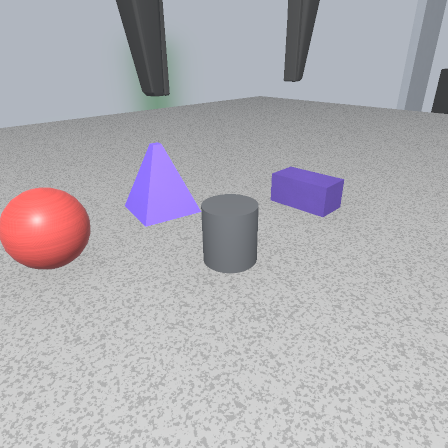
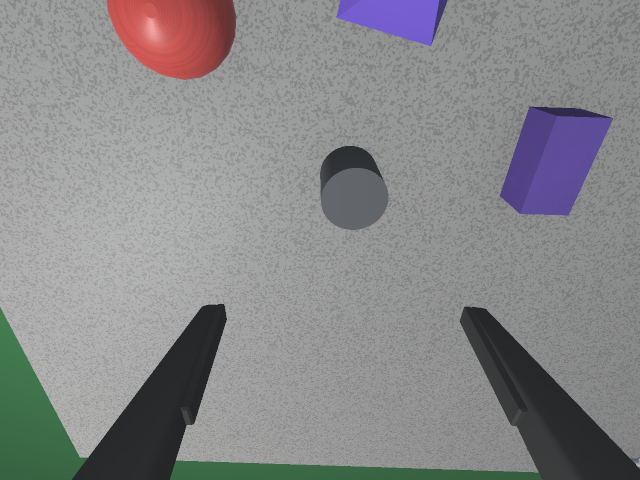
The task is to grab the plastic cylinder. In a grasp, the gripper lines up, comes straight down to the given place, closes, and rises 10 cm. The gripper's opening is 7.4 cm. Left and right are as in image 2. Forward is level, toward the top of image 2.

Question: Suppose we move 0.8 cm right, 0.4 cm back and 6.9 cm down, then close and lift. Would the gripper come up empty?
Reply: Yes

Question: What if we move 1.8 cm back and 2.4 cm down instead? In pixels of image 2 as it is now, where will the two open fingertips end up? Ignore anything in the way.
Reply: (246, 302) and (430, 304)

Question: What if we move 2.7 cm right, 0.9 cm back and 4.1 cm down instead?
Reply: (313, 260) and (483, 262)
